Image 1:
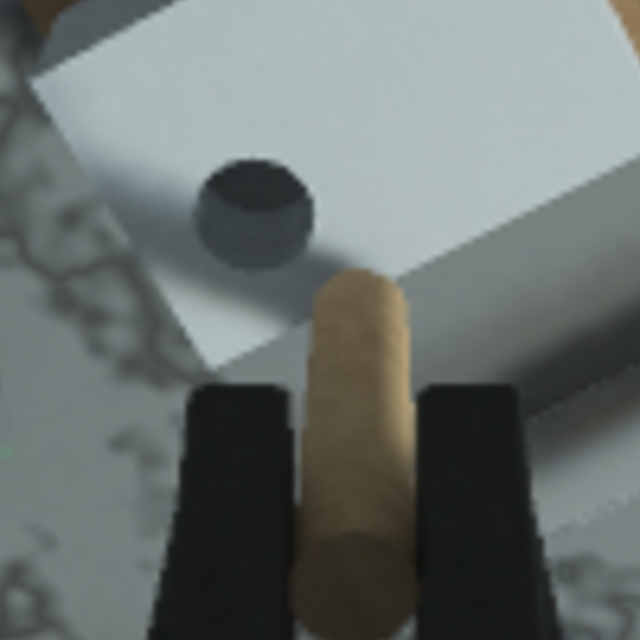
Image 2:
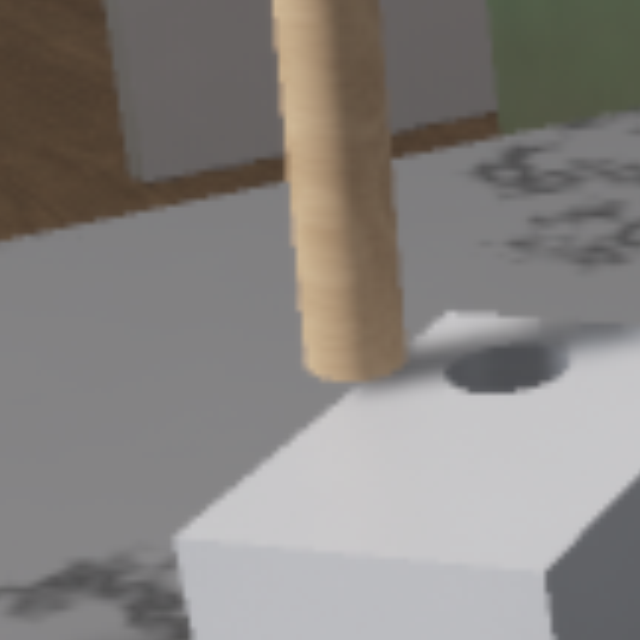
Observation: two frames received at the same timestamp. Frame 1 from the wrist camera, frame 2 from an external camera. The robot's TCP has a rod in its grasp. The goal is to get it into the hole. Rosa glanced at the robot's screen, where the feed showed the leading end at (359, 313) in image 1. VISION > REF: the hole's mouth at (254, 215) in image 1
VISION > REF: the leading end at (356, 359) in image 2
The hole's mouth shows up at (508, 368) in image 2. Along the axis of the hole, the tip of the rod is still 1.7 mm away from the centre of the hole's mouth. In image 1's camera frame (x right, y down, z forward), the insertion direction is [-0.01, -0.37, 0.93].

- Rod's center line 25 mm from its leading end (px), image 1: (357, 406)
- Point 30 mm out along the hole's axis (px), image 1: (239, 356)
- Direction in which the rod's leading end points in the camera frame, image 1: [0.00, -0.26, 0.97]
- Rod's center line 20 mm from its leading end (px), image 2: (339, 156)
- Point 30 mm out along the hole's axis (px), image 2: (463, 51)
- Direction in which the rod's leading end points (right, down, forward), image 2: [-0.04, 0.87, 0.49]
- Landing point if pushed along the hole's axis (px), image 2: (358, 376)
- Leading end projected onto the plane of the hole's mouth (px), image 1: (359, 306)

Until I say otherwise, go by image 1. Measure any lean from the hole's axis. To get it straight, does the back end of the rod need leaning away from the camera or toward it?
Away from the camera

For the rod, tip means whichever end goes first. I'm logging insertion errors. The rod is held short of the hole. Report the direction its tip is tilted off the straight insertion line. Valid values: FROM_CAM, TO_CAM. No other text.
FROM_CAM

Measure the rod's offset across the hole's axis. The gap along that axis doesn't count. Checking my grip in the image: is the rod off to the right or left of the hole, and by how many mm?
Right, 10 mm

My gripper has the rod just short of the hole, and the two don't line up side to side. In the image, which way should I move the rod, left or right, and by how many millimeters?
Left, 10 mm

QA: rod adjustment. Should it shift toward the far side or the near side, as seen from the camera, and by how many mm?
Near side, 9 mm

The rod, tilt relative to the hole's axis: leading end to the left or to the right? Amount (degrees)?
1 degree right
